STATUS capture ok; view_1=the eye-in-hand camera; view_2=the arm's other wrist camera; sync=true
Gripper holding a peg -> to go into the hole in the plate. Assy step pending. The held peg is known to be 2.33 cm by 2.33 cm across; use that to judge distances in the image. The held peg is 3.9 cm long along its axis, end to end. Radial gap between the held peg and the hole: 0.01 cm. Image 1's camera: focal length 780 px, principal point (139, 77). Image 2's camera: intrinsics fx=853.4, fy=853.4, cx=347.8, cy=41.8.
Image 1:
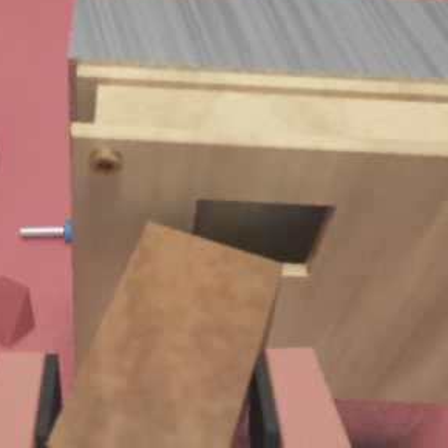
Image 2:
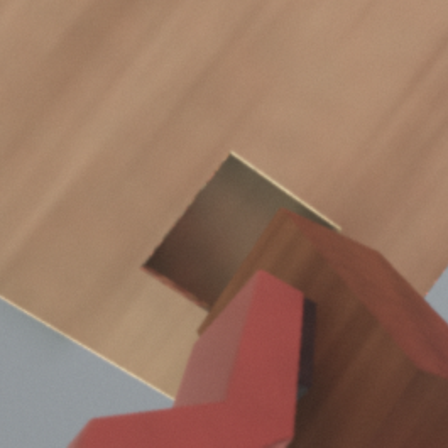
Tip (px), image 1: (211, 279)
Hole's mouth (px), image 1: (255, 240)
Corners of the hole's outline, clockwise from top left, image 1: (197, 200), (335, 207), (306, 275), (184, 269)
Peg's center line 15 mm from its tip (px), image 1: (182, 356)
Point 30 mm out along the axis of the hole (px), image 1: (270, 409)
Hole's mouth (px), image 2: (243, 248)
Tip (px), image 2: (292, 289)
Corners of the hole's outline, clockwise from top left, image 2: (230, 153), (338, 229), (255, 339), (142, 267)
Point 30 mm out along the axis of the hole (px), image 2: (271, 330)
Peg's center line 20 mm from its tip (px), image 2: (352, 369)
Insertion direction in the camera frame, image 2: [-0.24, -0.14, 0.96]
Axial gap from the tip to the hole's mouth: 0.0078 m
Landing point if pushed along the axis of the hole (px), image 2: (284, 270)
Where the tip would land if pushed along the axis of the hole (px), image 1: (209, 240)
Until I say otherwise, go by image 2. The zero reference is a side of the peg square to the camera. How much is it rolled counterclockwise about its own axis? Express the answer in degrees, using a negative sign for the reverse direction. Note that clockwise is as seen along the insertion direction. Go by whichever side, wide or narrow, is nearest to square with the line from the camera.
23
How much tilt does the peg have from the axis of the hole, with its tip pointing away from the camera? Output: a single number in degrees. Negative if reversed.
-17
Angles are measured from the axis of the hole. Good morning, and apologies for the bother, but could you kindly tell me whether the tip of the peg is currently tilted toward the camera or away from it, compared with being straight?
Toward
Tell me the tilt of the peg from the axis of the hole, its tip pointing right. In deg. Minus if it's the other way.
-10
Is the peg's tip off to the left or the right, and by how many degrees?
The left, 10°
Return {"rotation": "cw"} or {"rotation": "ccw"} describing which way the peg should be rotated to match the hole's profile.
{"rotation": "cw"}
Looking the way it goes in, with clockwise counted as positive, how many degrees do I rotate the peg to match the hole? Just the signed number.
+5
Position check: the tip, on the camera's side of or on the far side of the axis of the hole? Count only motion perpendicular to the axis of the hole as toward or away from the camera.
Far side
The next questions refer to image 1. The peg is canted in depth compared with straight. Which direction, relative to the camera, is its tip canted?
Away from the camera
